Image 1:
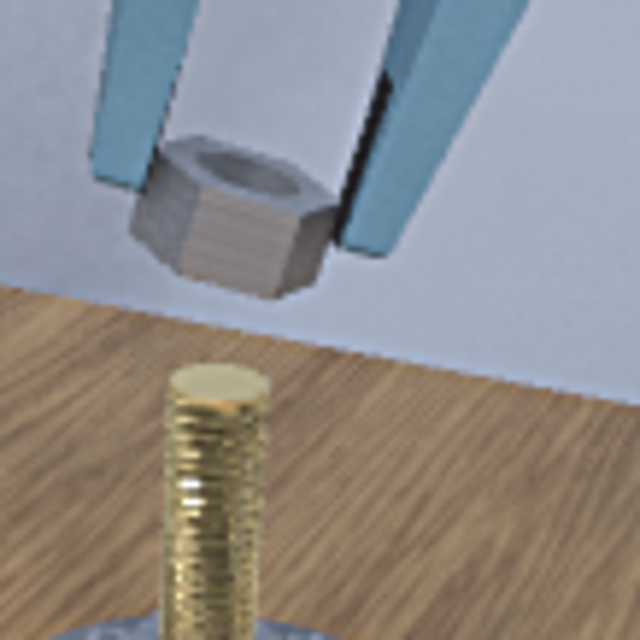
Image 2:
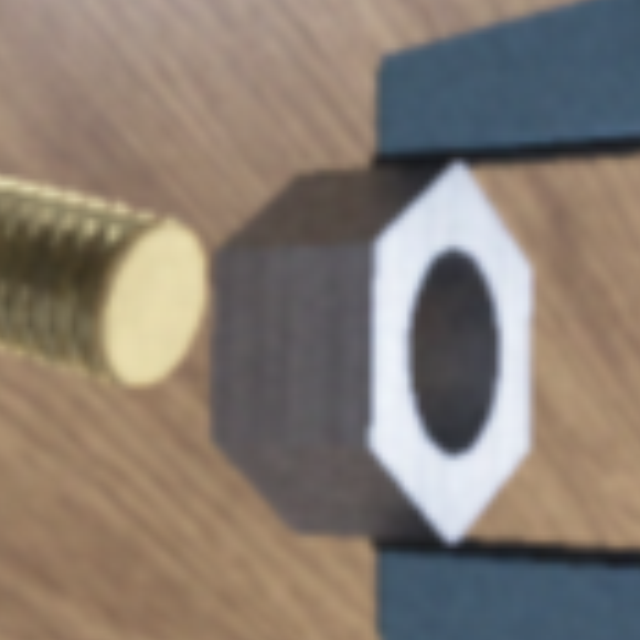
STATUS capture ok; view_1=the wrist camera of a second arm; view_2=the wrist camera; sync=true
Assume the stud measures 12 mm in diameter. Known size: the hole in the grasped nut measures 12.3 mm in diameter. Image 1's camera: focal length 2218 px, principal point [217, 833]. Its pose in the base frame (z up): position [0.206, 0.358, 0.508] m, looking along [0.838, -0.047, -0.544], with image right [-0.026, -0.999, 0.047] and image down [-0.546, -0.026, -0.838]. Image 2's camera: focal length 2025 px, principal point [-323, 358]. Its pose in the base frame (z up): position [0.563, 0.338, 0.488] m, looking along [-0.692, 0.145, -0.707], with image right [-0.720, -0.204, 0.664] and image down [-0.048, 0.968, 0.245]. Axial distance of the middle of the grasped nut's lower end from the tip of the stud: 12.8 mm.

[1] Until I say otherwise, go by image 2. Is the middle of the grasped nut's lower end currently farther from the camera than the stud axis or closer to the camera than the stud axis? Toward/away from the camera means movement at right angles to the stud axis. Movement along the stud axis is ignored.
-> closer
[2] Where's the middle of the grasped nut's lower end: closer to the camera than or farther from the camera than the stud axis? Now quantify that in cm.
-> 0.41 cm closer
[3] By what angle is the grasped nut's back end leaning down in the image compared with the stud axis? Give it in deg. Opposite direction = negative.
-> -14.2
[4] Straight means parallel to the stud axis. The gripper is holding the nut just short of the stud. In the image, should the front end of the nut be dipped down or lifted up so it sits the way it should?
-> up
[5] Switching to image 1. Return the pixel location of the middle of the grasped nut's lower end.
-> [221, 260]
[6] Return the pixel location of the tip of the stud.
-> [219, 381]
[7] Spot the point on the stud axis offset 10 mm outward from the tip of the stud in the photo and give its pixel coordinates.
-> [223, 296]
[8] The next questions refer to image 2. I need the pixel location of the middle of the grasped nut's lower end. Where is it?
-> [292, 352]
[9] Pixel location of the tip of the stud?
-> [156, 306]
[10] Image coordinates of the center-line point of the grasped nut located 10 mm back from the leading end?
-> [452, 352]
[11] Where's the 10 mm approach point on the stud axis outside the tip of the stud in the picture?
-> [288, 341]
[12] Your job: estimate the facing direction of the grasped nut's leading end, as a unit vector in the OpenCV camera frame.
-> [-0.70, 0.00, 0.72]
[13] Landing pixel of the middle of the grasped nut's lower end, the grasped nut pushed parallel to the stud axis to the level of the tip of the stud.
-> [120, 305]
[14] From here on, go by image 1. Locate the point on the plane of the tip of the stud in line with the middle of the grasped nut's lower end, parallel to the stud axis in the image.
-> [216, 367]
